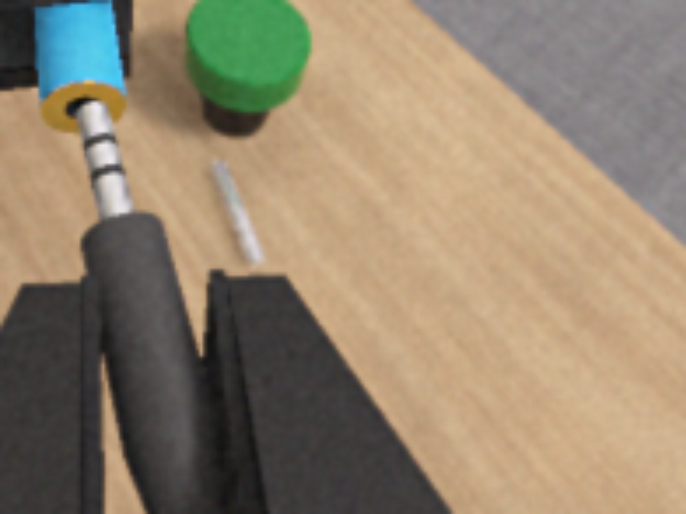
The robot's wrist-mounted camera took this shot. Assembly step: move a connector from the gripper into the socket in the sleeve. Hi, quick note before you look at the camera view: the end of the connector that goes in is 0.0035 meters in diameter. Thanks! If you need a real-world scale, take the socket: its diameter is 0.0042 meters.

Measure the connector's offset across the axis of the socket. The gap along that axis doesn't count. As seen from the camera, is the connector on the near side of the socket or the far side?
near
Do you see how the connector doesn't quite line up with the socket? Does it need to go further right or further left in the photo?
It needs to go further left.
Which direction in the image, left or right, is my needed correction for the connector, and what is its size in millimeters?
Left, 0.8 mm
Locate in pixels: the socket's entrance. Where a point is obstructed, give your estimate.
(83, 108)
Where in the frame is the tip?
(91, 108)
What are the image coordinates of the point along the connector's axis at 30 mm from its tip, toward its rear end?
(167, 424)
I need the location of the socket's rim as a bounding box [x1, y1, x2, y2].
[64, 96, 102, 119]
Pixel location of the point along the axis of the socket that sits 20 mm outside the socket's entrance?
(102, 289)
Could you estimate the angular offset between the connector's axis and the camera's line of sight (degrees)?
57 degrees
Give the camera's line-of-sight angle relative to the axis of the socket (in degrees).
55 degrees
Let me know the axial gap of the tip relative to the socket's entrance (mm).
2.8 mm
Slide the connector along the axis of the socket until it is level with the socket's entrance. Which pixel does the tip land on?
(88, 86)
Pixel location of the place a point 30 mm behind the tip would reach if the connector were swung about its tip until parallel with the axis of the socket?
(127, 428)
